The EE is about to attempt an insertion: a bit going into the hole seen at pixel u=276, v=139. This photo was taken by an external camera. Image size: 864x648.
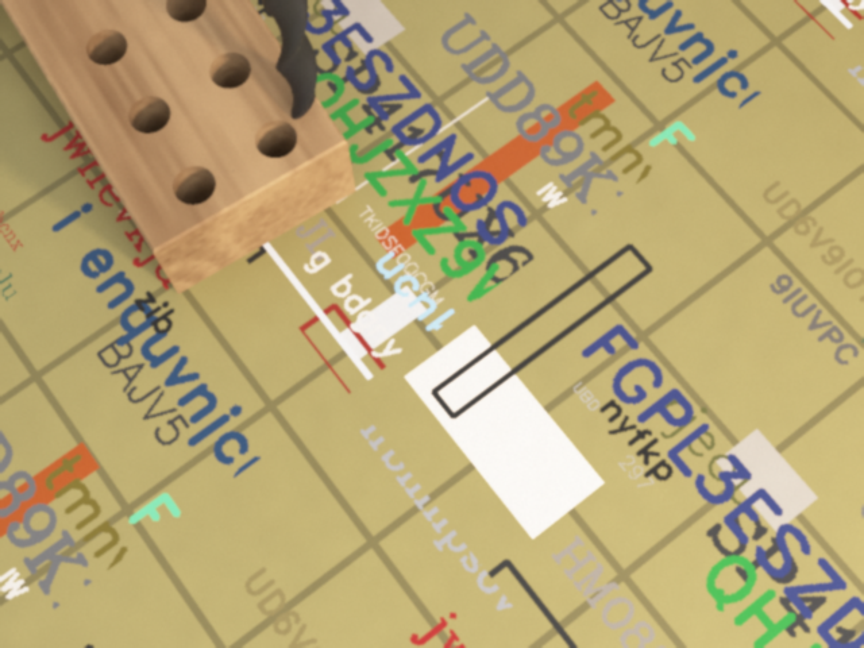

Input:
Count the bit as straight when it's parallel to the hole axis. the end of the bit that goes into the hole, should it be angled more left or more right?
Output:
right
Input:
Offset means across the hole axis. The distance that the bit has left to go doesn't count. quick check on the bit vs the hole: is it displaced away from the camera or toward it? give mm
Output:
away from the camera, 9.2 mm
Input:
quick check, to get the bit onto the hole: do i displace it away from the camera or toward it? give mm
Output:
toward the camera, 9.2 mm
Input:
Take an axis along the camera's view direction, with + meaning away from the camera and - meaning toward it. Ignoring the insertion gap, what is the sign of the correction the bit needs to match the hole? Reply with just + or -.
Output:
-
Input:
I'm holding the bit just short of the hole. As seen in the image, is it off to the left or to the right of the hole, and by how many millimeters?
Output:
To the right, 10.5 mm
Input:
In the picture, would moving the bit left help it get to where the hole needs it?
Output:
Yes
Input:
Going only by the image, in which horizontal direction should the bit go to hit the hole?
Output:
Leftward
